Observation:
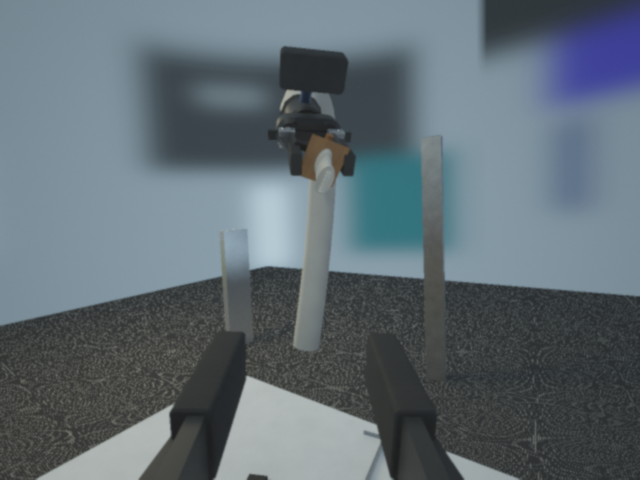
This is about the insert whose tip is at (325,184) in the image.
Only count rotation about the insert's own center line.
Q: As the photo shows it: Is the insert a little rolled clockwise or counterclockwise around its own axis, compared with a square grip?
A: Clockwise
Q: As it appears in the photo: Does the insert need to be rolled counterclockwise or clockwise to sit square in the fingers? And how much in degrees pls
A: 17° counterclockwise
